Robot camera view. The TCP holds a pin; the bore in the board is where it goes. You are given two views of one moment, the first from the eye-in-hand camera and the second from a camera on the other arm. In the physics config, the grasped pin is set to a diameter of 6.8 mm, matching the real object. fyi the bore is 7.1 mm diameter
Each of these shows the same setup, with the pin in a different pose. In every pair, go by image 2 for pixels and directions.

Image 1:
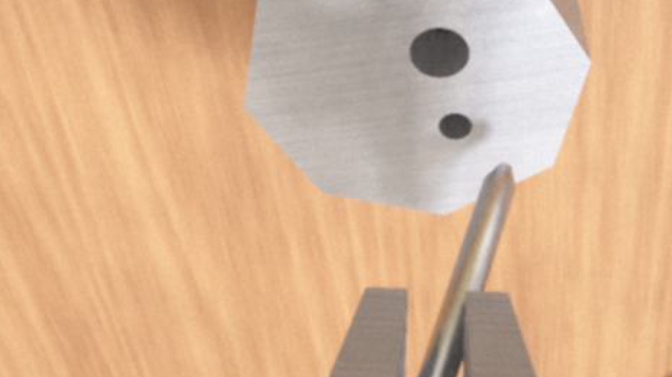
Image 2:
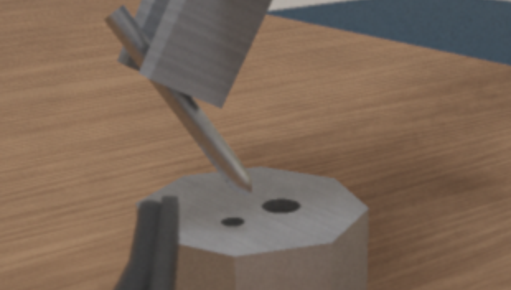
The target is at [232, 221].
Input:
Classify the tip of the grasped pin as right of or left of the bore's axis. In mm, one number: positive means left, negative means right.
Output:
-5
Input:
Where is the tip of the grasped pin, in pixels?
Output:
[249, 192]
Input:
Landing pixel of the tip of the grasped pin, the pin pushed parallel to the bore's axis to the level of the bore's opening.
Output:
[250, 233]

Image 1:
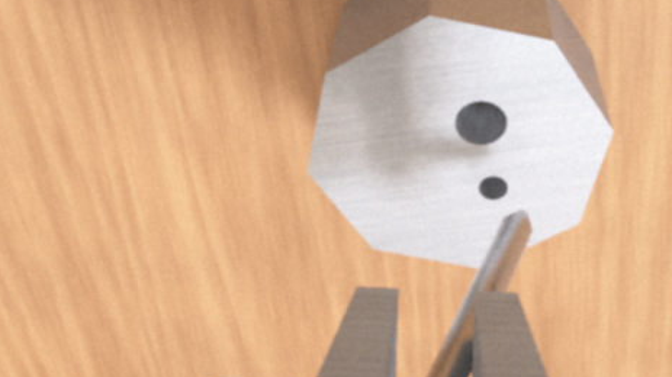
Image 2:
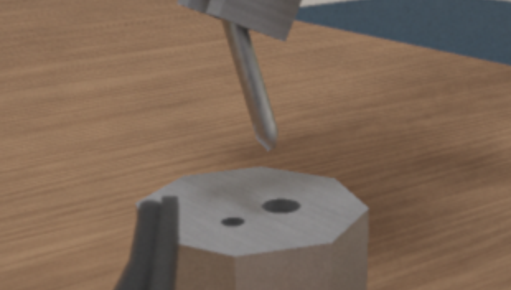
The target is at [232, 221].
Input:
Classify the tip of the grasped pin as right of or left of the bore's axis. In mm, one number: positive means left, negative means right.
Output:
-12
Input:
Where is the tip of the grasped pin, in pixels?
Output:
[271, 149]
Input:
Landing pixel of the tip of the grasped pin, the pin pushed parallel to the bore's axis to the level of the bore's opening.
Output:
[272, 220]

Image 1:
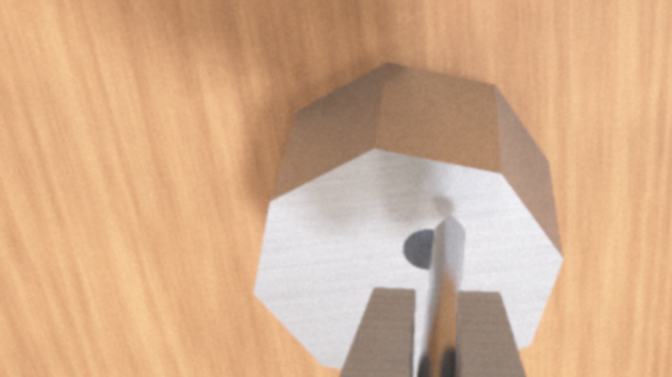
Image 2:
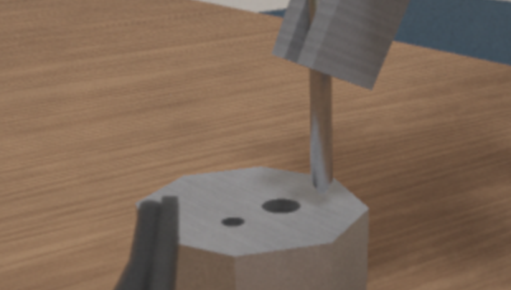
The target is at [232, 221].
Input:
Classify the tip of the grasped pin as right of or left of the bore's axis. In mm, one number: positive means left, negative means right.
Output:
-27
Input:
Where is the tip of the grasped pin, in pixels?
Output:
[321, 192]
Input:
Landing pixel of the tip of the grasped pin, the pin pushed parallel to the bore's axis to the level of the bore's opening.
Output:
[321, 203]

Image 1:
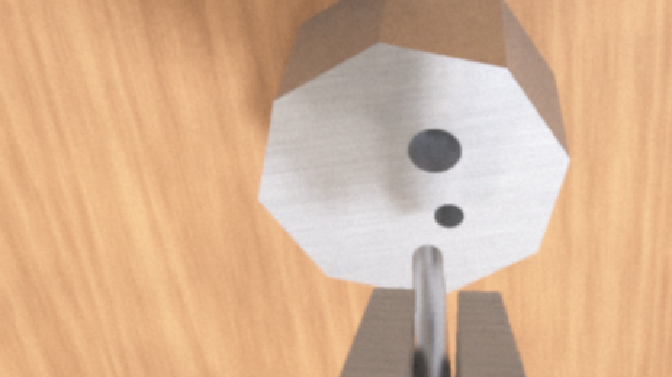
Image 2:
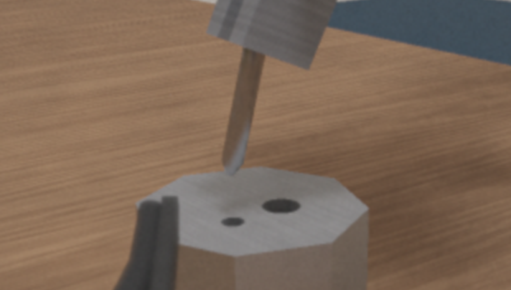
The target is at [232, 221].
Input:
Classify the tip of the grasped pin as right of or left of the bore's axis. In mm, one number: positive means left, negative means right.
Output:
0
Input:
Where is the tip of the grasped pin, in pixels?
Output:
[229, 174]
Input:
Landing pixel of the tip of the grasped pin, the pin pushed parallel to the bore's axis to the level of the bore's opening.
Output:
[231, 215]

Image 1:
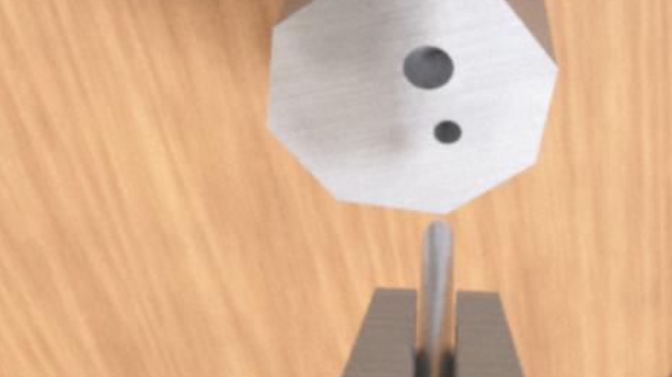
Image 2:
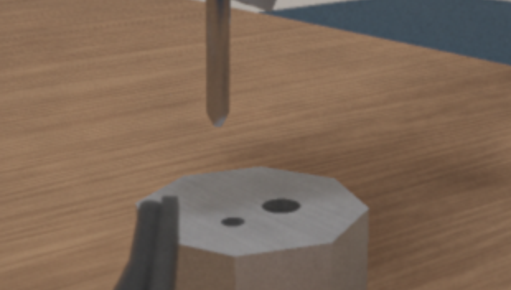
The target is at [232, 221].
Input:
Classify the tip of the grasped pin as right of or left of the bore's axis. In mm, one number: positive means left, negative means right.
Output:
3
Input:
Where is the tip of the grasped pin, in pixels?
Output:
[217, 125]
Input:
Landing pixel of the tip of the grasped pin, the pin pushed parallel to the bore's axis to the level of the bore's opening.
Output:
[221, 222]
